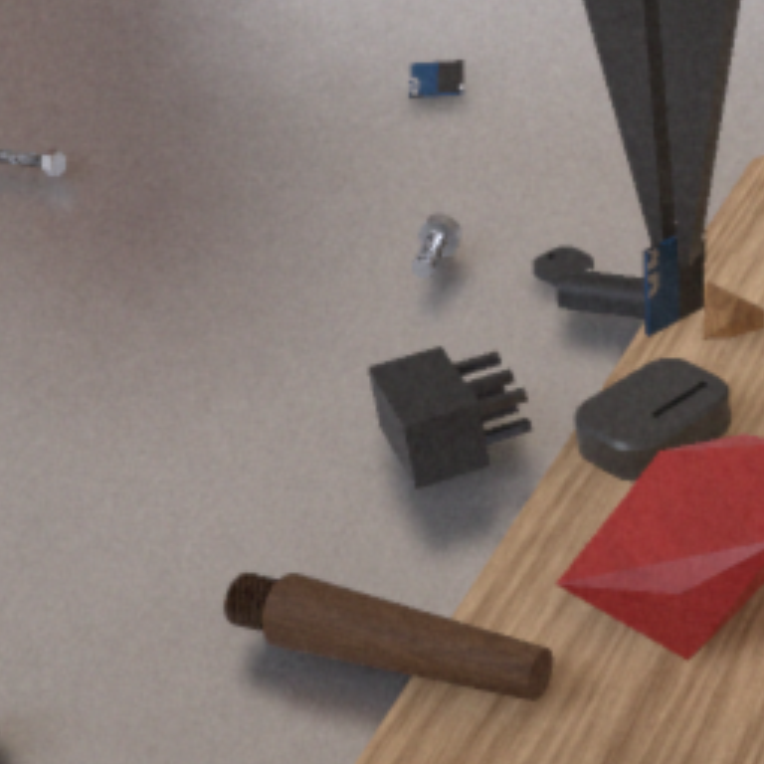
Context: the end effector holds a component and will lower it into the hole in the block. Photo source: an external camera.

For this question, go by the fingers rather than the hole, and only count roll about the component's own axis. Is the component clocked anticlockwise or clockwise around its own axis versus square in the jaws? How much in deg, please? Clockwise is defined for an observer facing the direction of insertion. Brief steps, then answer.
Across its leading end, its midline runs from (647, 336) to (702, 306)
Square in the fingers, that would run from (657, 341) to (692, 302)
So it's rolled about 20° clockwise
So: clockwise, 20 degrees
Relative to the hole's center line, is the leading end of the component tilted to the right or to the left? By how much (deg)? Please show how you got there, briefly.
Leading end at (675, 321)
30 mm back along its center line: (674, 242)
If it were straight, that would be at (669, 240)
The difference has a component of 5.0 px to the right
At about 3.24 px/mm, that's 5.0 / 3.24 = 1.5 mm
Its rear end leans asin(1.5 / 30) = 3° that way, so its leading end points to the left
So: left, 3 degrees
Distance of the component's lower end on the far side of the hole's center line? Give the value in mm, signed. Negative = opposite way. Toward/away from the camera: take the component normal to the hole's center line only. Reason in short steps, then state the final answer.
Leading end at (675, 321), hole at (680, 398)
Gap along the axis ≈ 26.2 mm
Pushed straight in, it lands at (680, 388)
Its miss has a component of 10.5 px further from the camera
Scale that way ≈ 1.76 px/mm
Offset = 10.5 / 1.76 = 6.0 mm
So: 6.0
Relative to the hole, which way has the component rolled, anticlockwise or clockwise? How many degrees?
clockwise, 3 degrees
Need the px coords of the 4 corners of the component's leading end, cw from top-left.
(645, 334), (700, 305), (704, 308), (649, 337)
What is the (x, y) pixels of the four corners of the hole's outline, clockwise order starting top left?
(649, 413), (703, 380), (709, 383), (656, 417)
